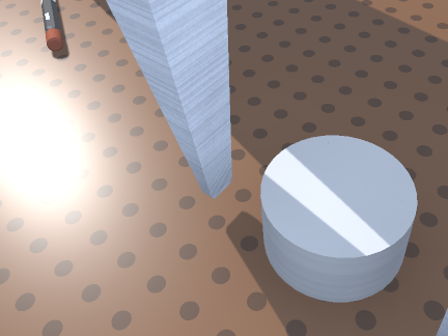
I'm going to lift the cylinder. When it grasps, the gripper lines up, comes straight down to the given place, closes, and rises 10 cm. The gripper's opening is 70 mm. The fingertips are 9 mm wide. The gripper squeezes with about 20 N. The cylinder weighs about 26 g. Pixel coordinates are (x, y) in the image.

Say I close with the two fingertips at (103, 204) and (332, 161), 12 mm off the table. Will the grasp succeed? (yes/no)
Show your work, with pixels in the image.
Way in: a finger hits the cylinder at (342, 137).
Answer: no
